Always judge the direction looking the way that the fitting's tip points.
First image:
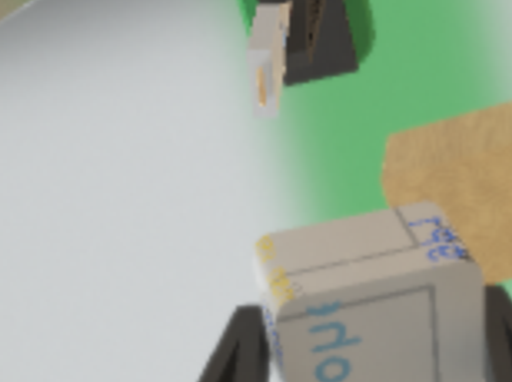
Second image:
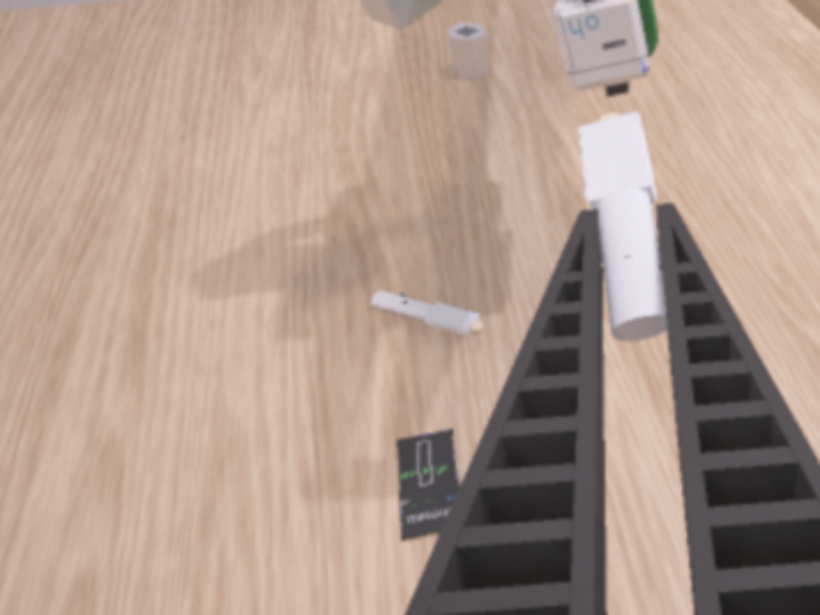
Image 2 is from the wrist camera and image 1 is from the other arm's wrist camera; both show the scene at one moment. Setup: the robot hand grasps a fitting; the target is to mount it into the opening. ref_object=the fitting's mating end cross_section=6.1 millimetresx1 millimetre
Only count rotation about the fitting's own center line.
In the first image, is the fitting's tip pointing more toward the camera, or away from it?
toward

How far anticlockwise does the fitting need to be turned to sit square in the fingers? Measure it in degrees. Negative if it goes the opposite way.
-9.3
